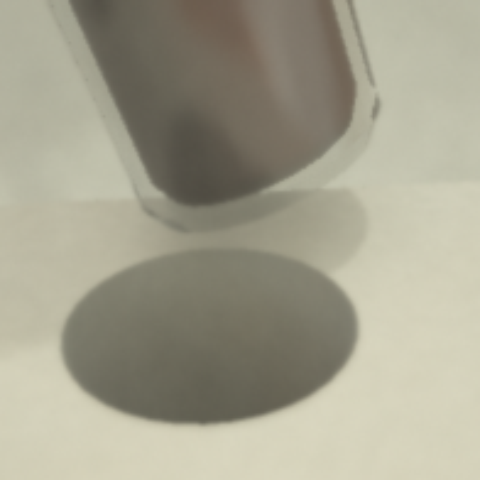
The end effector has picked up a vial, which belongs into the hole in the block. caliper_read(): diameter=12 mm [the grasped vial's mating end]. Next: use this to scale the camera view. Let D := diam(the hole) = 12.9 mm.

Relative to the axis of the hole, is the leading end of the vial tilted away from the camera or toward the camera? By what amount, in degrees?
Toward, 6°

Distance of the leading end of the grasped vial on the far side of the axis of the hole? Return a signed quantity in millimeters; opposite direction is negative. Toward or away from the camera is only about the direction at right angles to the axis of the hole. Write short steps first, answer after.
Leading end at (263, 167), hole at (208, 328)
Gap along the axis ≈ 2.4 mm
Pushed straight in, it lands at (264, 214)
Its miss has a component of 108.9 px away from the camera
Scale that way ≈ 11.9 px/mm
Offset = 108.9 / 11.9 = 9.2 mm
So: +9.2

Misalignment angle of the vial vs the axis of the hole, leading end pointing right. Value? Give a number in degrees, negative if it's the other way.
+19

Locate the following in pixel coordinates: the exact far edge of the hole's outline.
(207, 248)

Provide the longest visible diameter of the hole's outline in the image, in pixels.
298 px

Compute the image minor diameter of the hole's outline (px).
175 px

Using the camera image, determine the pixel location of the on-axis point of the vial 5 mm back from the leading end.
(223, 59)

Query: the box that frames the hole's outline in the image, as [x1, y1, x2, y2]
[60, 248, 358, 425]

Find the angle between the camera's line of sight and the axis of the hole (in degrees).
56°
